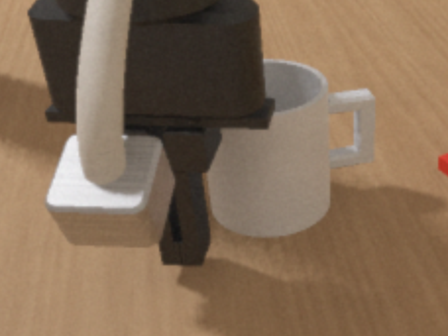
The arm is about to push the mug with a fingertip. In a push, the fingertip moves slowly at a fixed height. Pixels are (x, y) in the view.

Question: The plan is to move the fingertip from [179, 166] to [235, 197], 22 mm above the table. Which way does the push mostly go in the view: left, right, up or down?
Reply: right

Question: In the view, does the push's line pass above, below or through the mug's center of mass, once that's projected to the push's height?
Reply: Below it

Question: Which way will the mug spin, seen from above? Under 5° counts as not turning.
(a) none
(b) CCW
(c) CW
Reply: b
